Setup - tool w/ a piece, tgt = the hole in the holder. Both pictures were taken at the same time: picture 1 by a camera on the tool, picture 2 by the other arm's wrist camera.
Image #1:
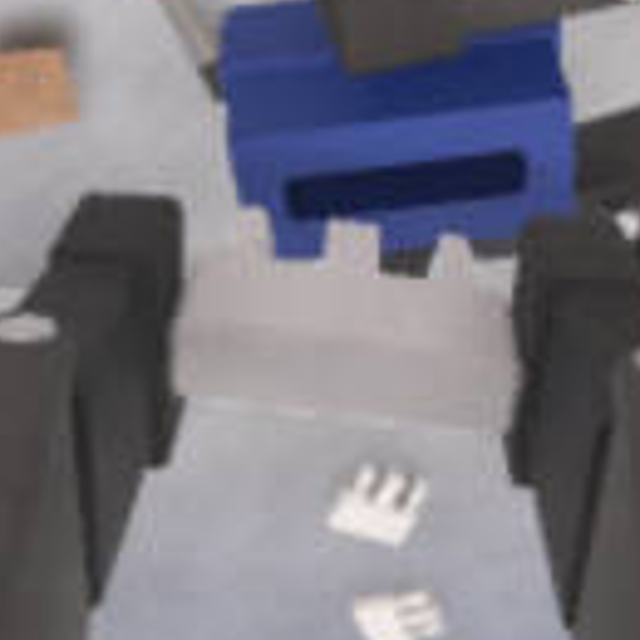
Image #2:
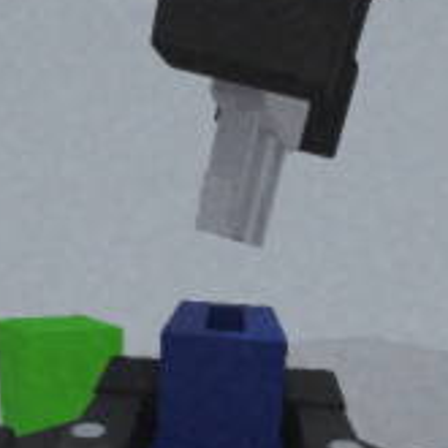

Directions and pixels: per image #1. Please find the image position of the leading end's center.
(351, 244)
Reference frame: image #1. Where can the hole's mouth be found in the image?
(404, 186)
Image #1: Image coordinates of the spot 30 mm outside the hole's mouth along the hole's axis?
(423, 321)
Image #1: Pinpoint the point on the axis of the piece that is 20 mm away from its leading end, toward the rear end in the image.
(347, 313)
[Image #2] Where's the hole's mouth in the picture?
(225, 317)
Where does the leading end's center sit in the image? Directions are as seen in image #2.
(231, 239)
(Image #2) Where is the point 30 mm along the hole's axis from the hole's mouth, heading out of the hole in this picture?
(239, 119)
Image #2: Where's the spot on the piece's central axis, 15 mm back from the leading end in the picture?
(253, 146)
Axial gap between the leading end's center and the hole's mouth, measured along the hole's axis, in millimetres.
12.4 mm
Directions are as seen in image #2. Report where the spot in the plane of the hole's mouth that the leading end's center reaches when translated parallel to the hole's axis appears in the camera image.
(226, 312)
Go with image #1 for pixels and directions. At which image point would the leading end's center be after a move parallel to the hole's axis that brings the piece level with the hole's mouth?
(347, 193)
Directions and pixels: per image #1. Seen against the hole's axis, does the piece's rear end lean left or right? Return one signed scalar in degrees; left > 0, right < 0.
2
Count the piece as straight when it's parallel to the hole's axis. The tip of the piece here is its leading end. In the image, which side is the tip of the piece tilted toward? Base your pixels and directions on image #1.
Right
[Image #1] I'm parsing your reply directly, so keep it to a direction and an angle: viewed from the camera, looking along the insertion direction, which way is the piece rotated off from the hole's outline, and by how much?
clockwise 15°
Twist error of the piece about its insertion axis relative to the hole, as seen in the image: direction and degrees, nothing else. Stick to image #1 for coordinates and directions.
clockwise 15°
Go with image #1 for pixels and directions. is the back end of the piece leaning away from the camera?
no
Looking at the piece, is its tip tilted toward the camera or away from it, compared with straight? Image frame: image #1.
away
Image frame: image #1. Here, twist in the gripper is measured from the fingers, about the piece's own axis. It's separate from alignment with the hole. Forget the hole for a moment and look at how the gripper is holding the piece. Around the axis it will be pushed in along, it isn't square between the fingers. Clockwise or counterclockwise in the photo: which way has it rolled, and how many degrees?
clockwise, 5 degrees
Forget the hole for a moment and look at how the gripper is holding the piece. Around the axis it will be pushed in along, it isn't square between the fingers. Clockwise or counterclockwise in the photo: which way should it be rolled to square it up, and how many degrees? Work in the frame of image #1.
counterclockwise, 5 degrees
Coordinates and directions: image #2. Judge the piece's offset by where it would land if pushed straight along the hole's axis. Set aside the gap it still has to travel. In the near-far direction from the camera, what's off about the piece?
It's too far from the camera.
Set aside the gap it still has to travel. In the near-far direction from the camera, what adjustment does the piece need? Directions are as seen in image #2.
Move it nearer the camera.
